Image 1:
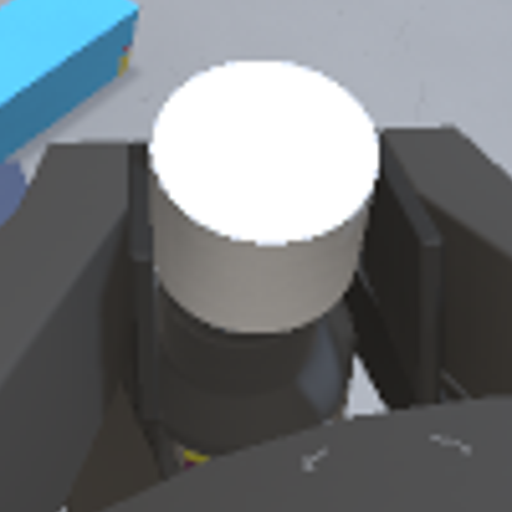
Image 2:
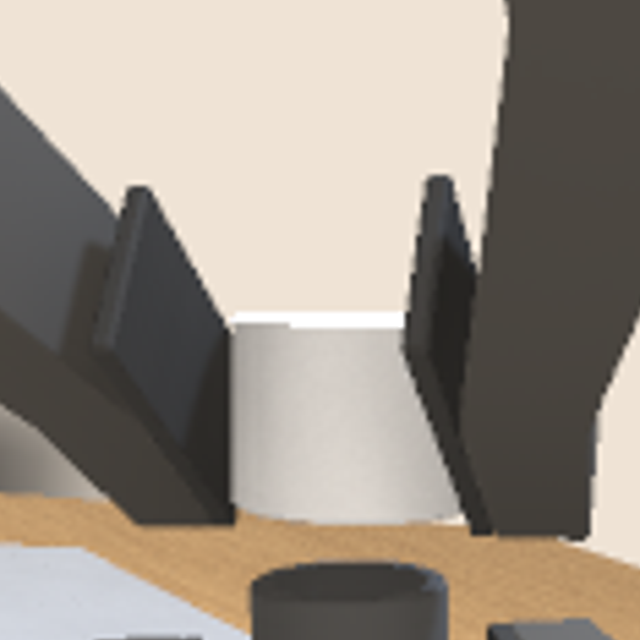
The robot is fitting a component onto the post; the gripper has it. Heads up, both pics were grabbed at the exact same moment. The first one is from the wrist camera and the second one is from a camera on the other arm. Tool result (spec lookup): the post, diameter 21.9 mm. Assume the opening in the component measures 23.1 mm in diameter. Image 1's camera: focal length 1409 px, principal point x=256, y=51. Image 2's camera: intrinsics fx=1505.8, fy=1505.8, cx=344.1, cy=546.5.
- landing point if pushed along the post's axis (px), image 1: x=251, y=280
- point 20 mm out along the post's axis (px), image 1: x=246, y=182
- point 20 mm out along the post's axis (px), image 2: x=344, y=398
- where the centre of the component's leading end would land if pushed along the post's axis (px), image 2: x=355, y=583
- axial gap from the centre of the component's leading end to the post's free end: 8.9 mm
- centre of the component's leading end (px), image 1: x=254, y=242
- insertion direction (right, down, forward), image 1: [-0.04, 0.65, 0.76]
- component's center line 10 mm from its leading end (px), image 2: x=354, y=410
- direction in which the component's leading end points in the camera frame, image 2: [-0.01, 0.98, 0.20]
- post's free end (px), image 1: x=241, y=271
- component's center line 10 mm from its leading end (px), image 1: x=259, y=196
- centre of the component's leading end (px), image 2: x=354, y=503
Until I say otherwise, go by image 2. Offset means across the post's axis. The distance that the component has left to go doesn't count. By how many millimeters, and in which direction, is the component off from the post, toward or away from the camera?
1.7 mm toward the camera
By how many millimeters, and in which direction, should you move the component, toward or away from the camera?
1.7 mm away from the camera
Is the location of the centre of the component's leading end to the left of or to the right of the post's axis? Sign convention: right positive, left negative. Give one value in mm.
0.8
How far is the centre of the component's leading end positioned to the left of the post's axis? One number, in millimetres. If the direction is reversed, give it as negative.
-0.8
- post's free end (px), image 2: x=348, y=579
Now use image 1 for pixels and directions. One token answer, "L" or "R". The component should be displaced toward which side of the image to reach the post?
L
